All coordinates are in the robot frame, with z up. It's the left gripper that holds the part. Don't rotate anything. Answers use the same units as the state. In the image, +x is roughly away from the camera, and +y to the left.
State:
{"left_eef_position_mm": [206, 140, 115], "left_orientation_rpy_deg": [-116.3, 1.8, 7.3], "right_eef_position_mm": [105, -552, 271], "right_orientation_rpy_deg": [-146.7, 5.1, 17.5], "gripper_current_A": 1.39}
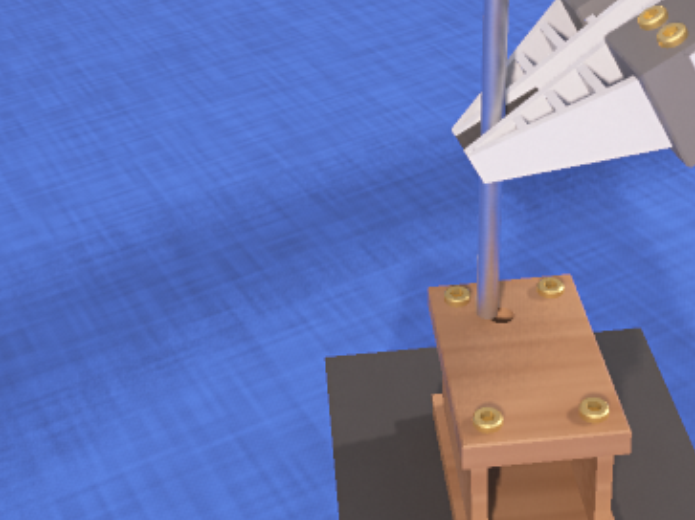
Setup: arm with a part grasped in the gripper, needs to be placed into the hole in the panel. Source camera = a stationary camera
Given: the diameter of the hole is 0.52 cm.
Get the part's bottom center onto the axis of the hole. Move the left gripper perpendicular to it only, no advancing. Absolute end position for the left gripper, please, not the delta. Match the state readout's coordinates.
[206, 137, 115]
